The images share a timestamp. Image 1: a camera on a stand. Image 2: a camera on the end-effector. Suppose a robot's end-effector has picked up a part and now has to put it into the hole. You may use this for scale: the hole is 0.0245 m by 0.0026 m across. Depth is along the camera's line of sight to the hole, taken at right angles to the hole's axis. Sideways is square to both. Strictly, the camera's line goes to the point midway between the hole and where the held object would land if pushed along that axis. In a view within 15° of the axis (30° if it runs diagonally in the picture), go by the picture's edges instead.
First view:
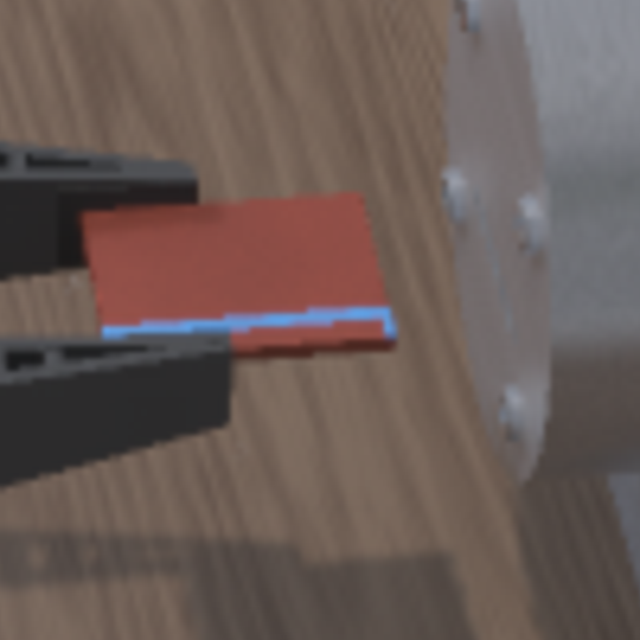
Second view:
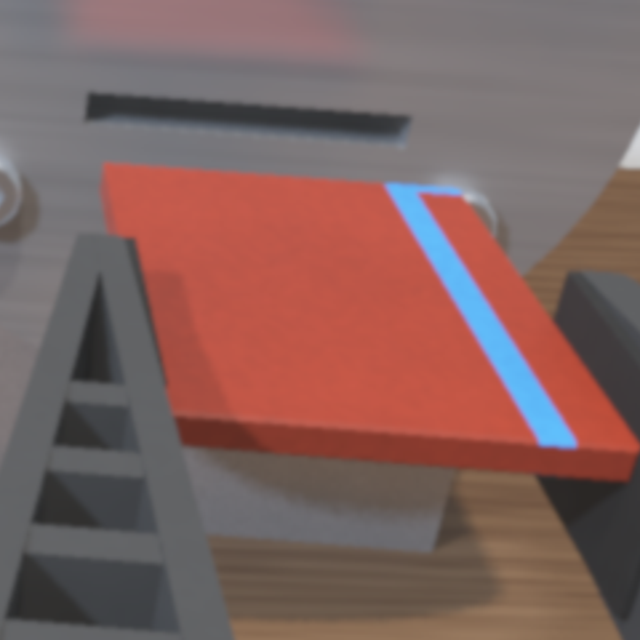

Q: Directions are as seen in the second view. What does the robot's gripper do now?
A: It's lined up and straight, so guide it straight in.
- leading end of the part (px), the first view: (378, 270)
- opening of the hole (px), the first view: (494, 262)
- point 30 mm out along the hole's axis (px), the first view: (229, 282)
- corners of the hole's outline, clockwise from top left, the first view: (475, 180), (515, 328), (513, 345), (474, 198)
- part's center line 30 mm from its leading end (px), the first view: (112, 290)
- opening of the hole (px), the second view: (246, 120)
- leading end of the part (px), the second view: (277, 188)
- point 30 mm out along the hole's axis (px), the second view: (328, 306)
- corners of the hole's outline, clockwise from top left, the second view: (87, 92), (413, 115), (405, 147), (83, 124)
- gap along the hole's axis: 13.2 mm
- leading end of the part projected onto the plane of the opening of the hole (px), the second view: (246, 118)
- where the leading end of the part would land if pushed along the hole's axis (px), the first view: (494, 261)
